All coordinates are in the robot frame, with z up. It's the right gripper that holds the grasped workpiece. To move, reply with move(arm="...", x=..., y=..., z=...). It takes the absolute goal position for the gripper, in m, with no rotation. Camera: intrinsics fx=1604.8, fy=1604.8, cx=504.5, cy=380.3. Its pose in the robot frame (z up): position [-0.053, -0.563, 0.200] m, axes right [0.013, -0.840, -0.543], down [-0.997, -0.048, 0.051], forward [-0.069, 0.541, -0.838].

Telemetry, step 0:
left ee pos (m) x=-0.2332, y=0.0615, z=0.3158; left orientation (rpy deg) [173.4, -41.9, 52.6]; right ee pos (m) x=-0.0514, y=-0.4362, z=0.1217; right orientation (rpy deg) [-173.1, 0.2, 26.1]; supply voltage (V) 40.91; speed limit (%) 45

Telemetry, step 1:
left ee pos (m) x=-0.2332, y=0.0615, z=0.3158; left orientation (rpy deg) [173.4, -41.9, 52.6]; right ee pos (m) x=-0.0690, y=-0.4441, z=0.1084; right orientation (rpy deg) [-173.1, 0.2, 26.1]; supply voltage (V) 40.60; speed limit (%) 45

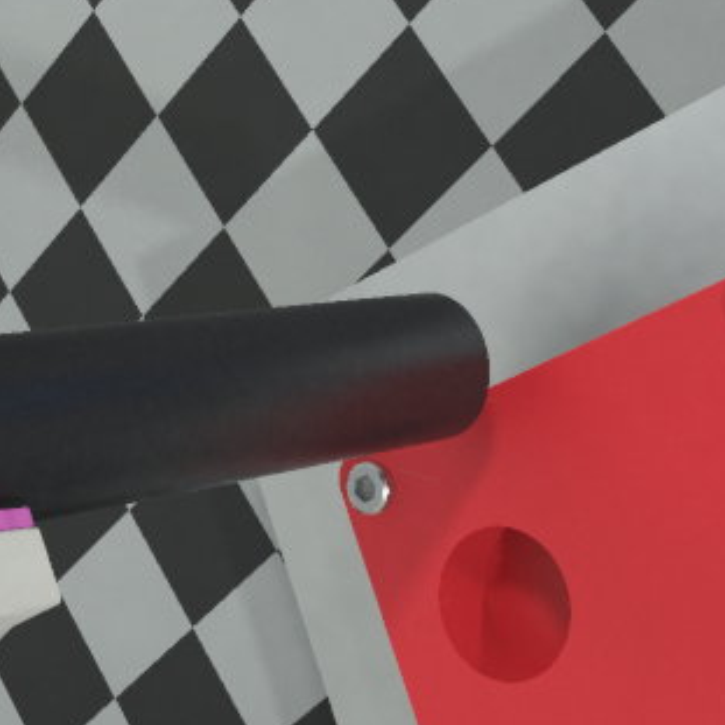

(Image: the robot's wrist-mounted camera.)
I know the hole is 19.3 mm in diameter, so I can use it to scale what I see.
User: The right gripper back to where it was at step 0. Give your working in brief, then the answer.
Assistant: Now at x=-0.0690, y=-0.4441, z=0.1084
Move by x=0.0176, y=0.0079, z=0.0133
x: -0.0690 + 0.0176 = -0.0514
y: -0.4441 + 0.0079 = -0.4362
z: 0.1084 + 0.0133 = 0.1217
Answer: move(arm="right", x=-0.0514, y=-0.4362, z=0.1217)
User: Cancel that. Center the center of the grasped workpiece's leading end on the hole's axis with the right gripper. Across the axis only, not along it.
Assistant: move(arm="right", x=-0.0982, y=-0.4494, z=0.1084)
